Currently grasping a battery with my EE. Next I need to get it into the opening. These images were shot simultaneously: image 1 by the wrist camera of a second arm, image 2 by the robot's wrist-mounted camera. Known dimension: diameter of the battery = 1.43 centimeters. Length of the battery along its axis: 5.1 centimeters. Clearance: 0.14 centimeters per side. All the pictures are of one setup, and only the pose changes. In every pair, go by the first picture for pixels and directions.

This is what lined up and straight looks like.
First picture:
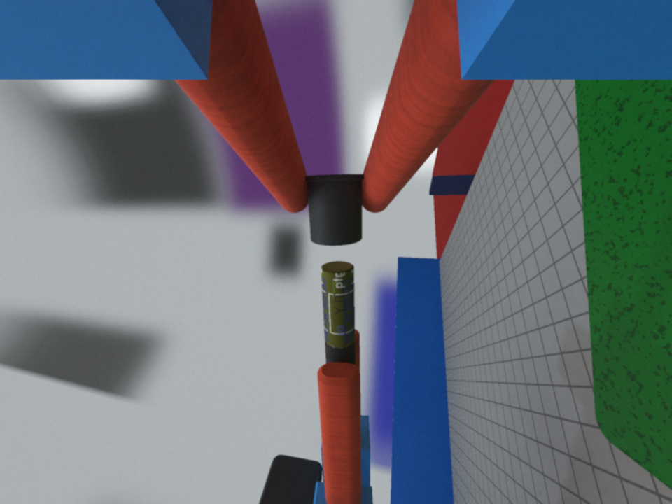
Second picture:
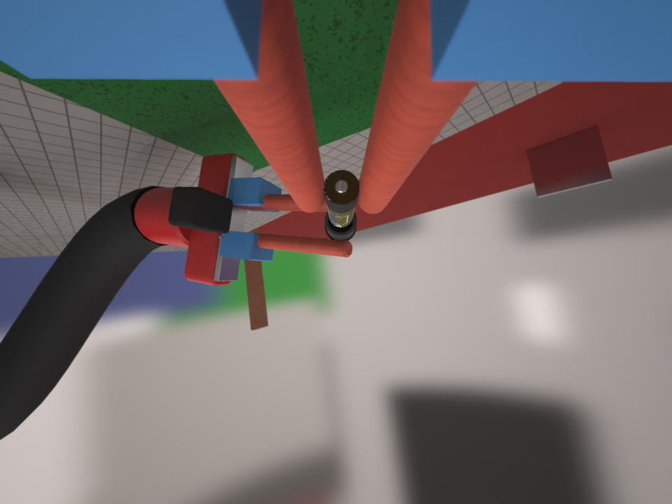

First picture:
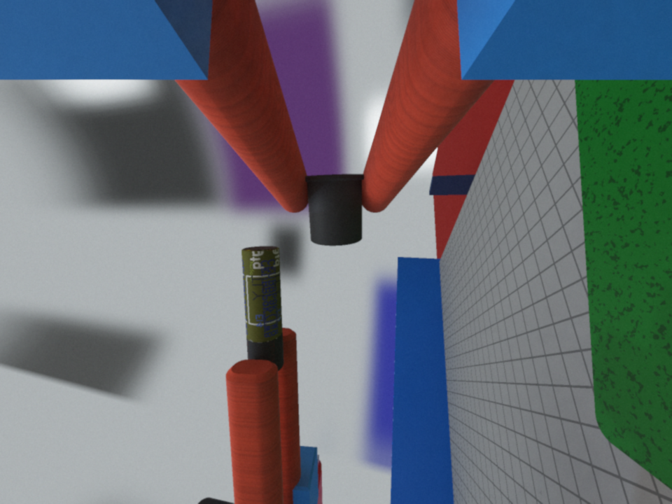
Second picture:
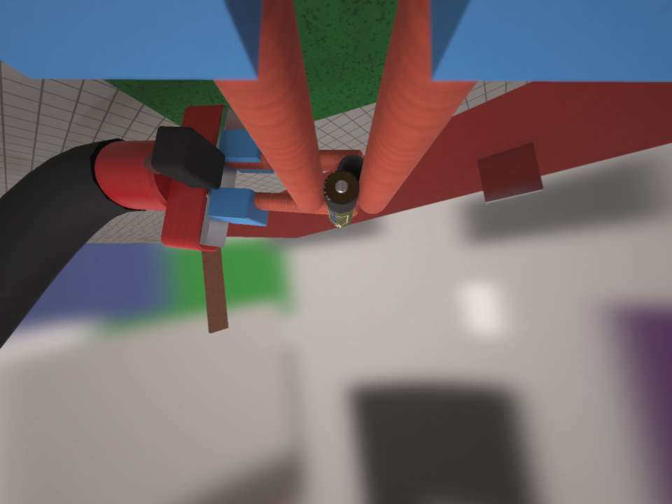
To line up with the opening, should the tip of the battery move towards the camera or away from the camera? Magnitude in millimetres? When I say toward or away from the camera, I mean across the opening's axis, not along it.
0 mm

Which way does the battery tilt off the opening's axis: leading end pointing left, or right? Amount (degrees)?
right, 2.7 degrees

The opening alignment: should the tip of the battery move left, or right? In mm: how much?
right, 31 mm

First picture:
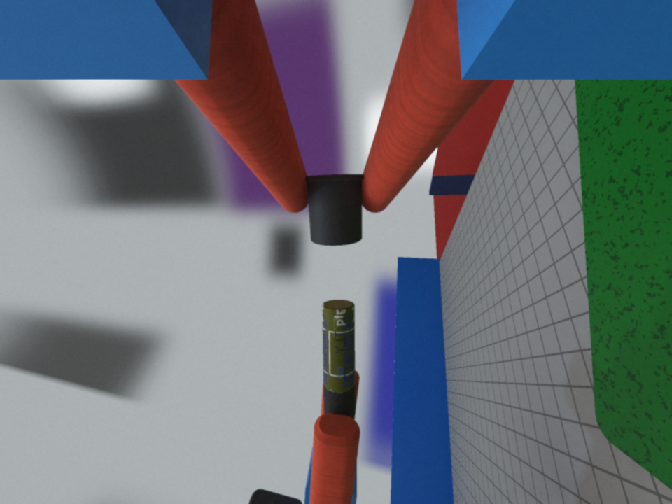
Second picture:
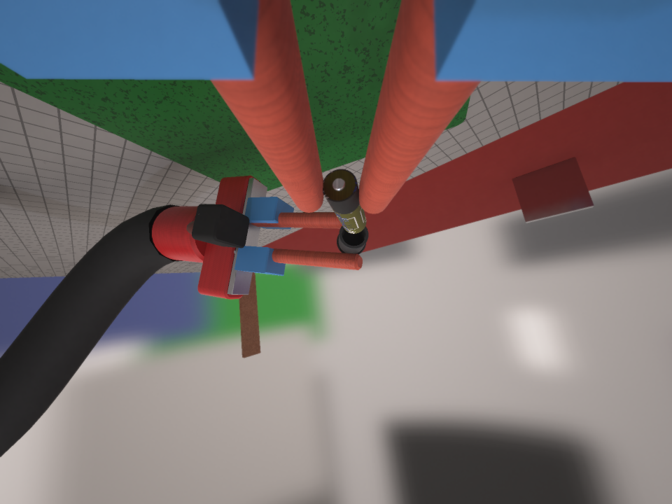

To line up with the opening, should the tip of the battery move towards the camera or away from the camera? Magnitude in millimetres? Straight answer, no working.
away, 2 mm

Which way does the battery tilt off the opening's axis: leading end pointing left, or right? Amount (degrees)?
right, 1.3 degrees

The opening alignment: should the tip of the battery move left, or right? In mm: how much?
0 mm

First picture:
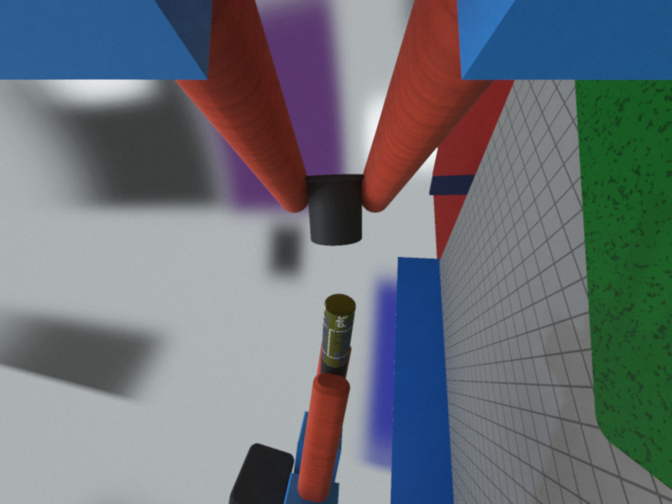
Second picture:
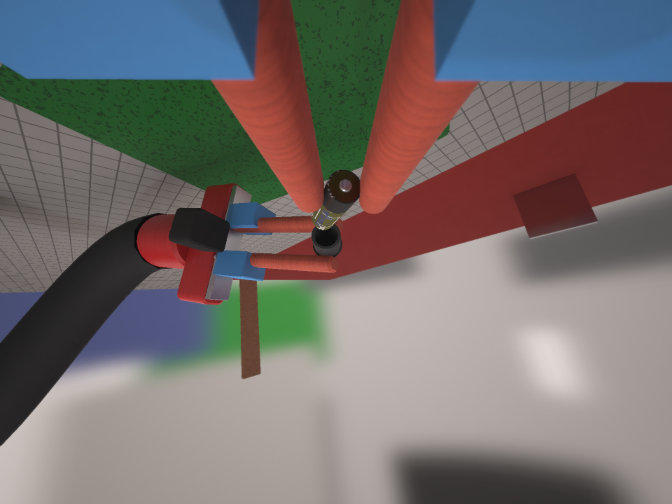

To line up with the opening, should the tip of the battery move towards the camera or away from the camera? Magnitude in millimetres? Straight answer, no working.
0 mm

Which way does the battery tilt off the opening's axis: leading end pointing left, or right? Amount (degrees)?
right, 5.8 degrees

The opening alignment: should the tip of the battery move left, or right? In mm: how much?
left, 1 mm

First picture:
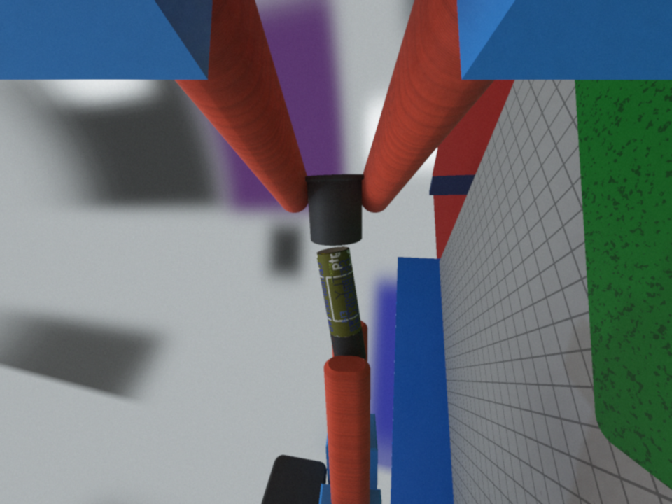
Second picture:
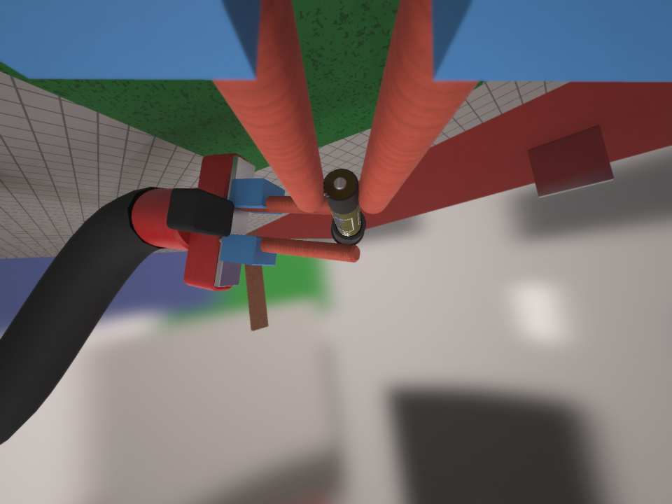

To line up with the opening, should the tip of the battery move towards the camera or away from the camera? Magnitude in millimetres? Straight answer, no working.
0 mm

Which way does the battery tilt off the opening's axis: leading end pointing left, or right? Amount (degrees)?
left, 7.1 degrees

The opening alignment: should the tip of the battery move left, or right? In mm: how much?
right, 2 mm
